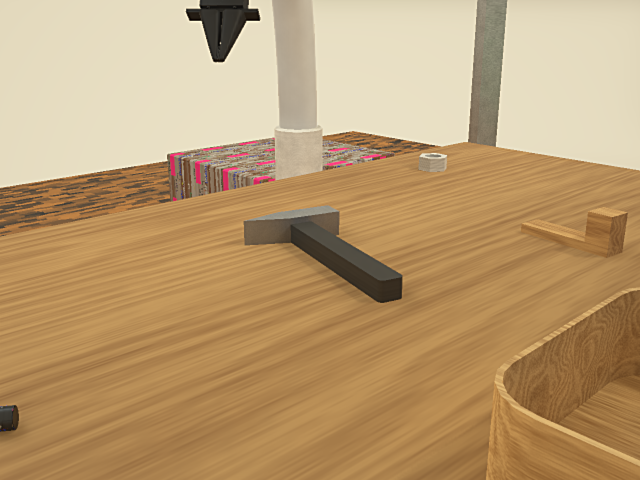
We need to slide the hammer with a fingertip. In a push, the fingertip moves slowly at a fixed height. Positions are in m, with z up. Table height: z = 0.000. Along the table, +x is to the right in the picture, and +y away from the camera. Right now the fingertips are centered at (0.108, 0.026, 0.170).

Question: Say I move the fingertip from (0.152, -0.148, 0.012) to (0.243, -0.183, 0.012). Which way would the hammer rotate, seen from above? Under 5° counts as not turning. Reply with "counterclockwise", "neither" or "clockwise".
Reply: counterclockwise
